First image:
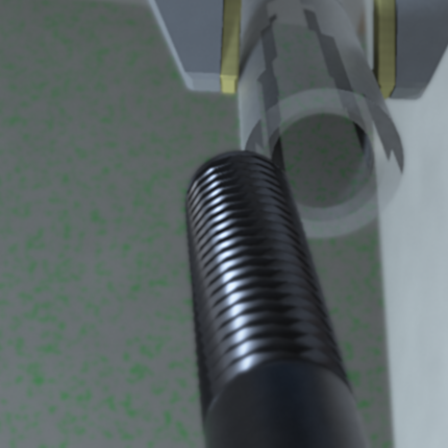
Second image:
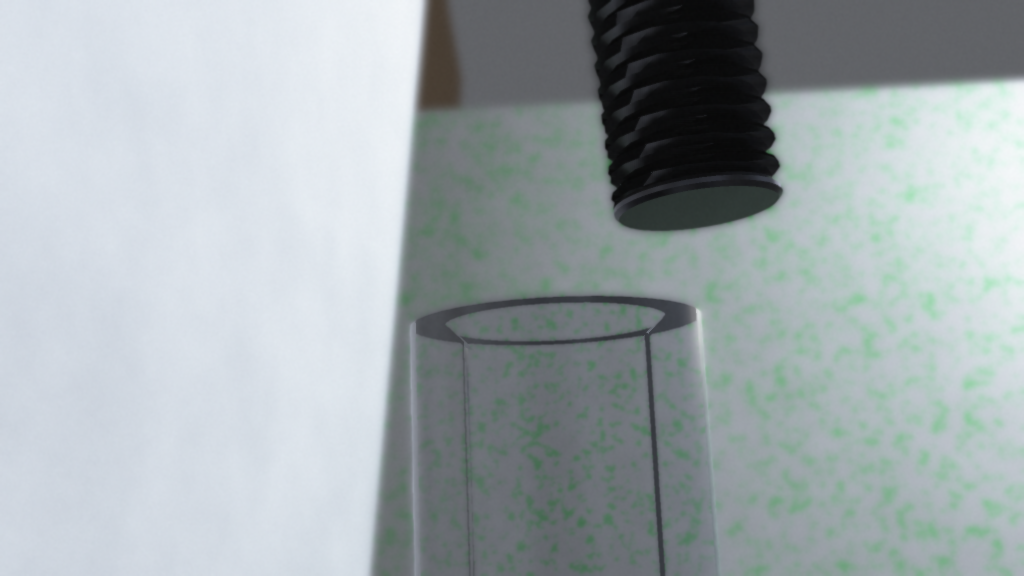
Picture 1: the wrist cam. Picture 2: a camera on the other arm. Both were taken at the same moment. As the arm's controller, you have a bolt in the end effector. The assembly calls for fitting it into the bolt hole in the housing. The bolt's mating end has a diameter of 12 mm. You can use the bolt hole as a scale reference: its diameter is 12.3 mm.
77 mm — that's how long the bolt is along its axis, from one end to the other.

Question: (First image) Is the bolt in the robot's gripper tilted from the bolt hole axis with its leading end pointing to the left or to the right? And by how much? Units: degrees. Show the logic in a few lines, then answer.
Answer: Leading end at (238, 197)
30 mm back along its center line: (266, 348)
If it were straight, that would be at (245, 350)
The difference has a component of 21.9 px to the right
At about 11.95 px/mm, that's 21.9 / 11.95 = 1.8 mm
Its tail end leans asin(1.8 / 30) = 3° that way, so its leading end points to the left
Answer: left, 3°
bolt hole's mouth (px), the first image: (323, 165)
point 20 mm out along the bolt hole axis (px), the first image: (342, 245)
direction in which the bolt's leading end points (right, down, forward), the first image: [-0.16, -0.39, 0.91]
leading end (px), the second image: (698, 210)
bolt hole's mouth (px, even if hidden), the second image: (554, 323)
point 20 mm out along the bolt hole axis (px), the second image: (541, 41)
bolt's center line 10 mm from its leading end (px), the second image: (679, 73)
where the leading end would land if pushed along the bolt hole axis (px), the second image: (706, 319)
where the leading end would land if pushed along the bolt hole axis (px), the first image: (236, 169)
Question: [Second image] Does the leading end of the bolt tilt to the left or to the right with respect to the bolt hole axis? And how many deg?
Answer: right, 3°
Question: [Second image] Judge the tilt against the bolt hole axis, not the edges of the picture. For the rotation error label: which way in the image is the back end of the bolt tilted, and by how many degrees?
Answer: Left, 3°
